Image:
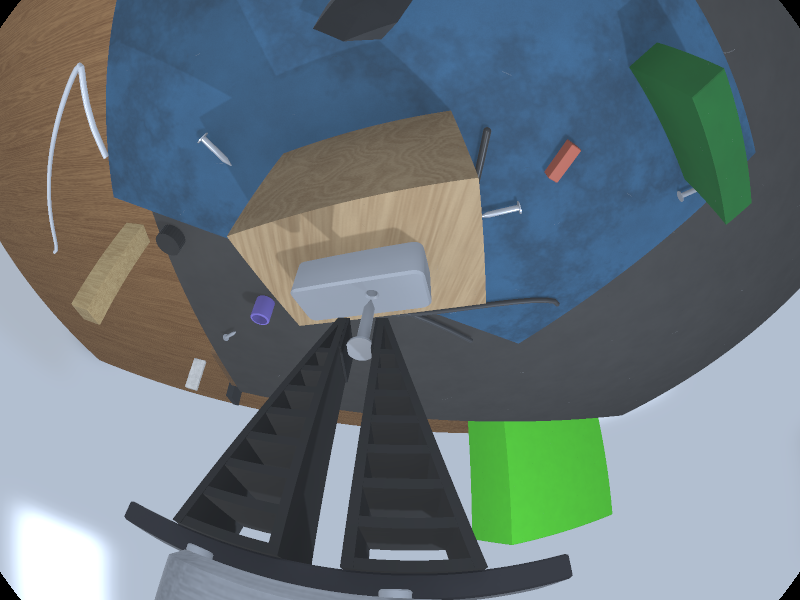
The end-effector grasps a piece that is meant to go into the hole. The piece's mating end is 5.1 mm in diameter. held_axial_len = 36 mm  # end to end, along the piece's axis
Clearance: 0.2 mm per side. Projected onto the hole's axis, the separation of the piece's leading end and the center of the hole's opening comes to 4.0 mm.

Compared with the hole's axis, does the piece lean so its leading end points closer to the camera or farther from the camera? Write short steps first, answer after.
If it were straight, the piece would be seen about 53° from end-on
It's seen about 32° from end-on
Its tail end leans 53 - 32 = 21° closer to the camera, so its leading end points farther from the camera
Answer: Farther

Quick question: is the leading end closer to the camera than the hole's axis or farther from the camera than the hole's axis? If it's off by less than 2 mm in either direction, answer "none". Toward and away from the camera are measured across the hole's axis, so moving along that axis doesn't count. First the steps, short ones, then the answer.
Leading end at (371, 300), hole at (371, 294)
Gap along the axis ≈ 4.0 mm
Pushed straight in, it lands at (371, 293)
Its miss has a component of 1.0 px closer to the camera
Scale that way ≈ 1.28 px/mm
Offset = 1.0 / 1.28 = 0.8 mm
Answer: none

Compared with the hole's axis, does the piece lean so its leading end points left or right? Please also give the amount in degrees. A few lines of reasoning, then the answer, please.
Leading end at (371, 300)
30 mm back along its center line: (362, 339)
If it were straight, that would be at (365, 356)
The difference has a component of 4.2 px left
At about 2.45 px/mm, that's 4.2 / 2.45 = 1.7 mm
Its tail end leans asin(1.7 / 30) = 3° that way, so its leading end points right
Answer: Right, 3°
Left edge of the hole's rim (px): (366, 294)
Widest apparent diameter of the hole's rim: 11 px
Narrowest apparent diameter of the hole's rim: 7 px
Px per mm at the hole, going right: 2.1
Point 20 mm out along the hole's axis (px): (368, 329)
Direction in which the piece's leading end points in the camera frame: [0.03, -0.51, 0.86]
